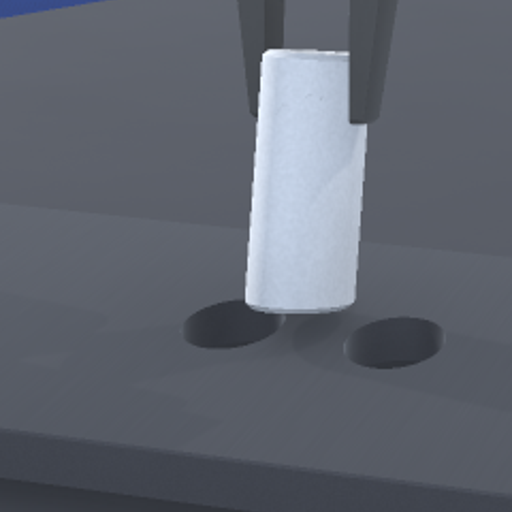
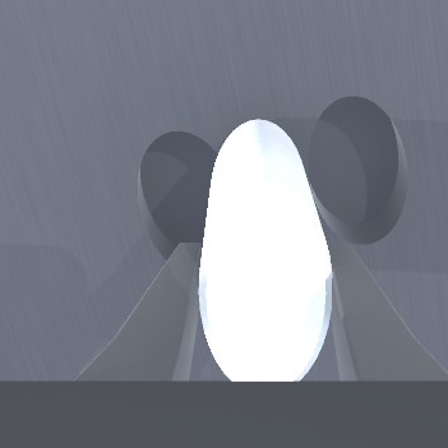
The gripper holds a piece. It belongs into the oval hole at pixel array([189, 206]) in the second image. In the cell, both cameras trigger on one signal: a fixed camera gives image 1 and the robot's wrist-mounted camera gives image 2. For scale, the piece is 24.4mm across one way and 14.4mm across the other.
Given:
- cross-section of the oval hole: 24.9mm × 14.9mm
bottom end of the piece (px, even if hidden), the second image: (258, 200)
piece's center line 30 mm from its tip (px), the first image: (313, 112)
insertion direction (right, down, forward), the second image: [-0.07, -0.43, 0.90]
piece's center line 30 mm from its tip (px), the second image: (263, 266)
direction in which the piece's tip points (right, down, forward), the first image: [-0.07, 1.00, 0.03]
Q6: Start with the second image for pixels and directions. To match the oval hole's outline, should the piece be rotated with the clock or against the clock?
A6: against
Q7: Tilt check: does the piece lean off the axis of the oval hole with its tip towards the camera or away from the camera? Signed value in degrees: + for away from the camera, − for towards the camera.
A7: 11
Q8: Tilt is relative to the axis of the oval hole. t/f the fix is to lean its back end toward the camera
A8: false
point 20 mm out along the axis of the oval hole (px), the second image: (189, 273)
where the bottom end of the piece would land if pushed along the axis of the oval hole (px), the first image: (299, 329)
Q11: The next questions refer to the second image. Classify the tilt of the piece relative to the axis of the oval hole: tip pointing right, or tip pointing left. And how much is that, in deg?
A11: right, 2°
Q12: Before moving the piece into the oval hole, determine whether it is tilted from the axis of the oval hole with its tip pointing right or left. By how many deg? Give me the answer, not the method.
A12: right, 2°
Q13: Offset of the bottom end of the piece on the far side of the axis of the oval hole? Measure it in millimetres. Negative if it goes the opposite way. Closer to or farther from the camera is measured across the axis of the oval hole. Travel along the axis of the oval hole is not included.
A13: -2
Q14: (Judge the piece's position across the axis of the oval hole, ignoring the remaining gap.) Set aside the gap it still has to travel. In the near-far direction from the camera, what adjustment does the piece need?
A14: Move it farther from the camera.
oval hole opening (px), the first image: (233, 323)
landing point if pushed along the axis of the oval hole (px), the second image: (257, 189)
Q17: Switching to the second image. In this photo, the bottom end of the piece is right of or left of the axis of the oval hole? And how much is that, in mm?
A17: right, 10 mm
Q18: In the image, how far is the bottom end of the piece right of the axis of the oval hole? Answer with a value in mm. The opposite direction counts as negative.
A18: 10
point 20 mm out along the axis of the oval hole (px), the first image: (235, 199)
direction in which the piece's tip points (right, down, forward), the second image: [-0.03, -0.25, 0.97]
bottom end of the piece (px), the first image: (299, 305)
